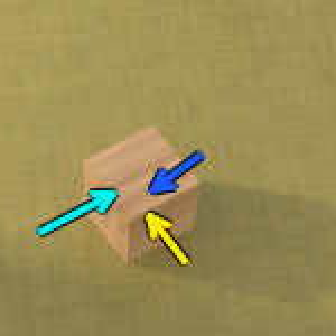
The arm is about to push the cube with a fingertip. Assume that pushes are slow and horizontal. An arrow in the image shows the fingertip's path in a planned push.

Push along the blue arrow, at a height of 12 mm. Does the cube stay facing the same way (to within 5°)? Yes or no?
Yes
